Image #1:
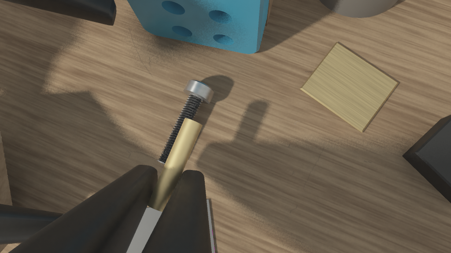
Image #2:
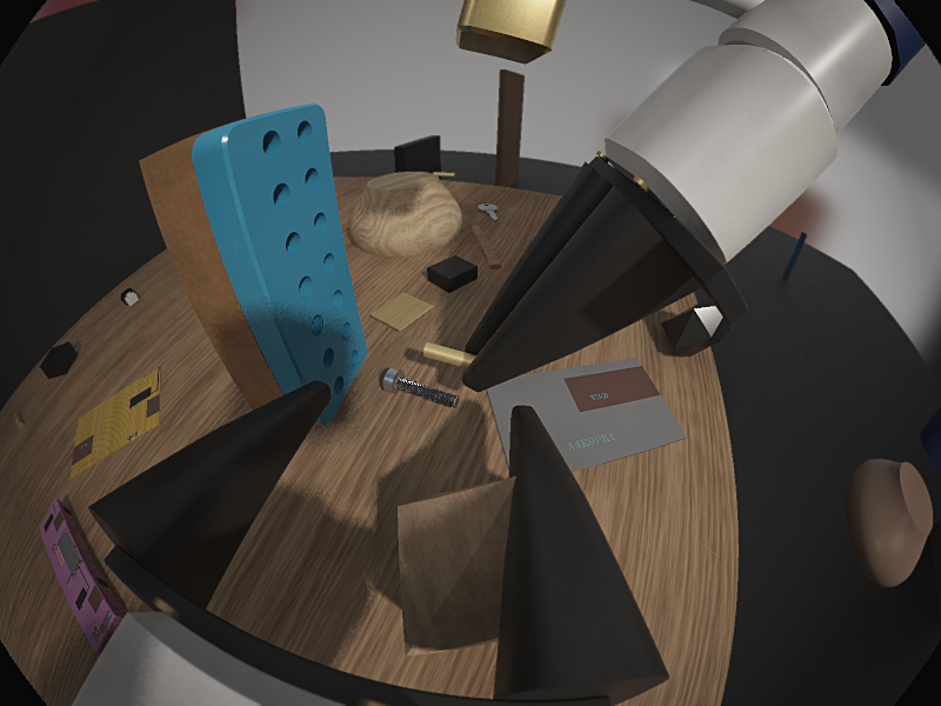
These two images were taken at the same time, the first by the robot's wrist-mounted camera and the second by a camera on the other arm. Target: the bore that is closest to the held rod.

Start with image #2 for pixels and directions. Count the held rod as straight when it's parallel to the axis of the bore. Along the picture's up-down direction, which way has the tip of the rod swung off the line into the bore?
Upward

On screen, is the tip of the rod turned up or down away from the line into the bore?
up

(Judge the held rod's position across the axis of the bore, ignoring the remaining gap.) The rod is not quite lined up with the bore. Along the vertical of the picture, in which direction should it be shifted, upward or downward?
Upward

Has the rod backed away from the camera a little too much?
Yes

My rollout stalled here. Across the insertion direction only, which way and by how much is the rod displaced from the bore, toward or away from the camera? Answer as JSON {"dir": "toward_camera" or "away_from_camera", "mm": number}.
{"dir": "away_from_camera", "mm": 2.3}

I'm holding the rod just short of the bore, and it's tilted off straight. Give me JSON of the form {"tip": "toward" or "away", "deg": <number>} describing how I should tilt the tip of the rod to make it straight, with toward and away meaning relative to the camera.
{"tip": "toward", "deg": 5.0}
